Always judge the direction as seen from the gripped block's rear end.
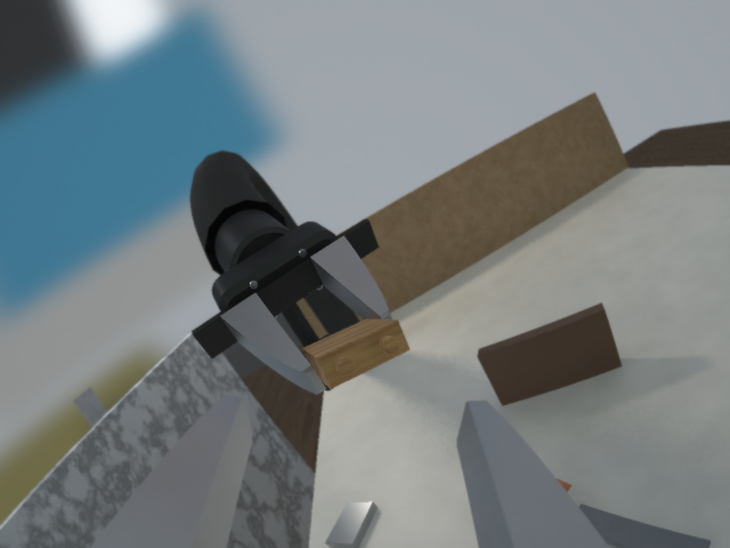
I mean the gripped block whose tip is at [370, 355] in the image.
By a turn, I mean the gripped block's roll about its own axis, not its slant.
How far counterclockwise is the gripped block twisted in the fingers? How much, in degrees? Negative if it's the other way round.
10.5
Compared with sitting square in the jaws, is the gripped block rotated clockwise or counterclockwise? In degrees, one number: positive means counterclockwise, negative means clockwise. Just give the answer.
10.5
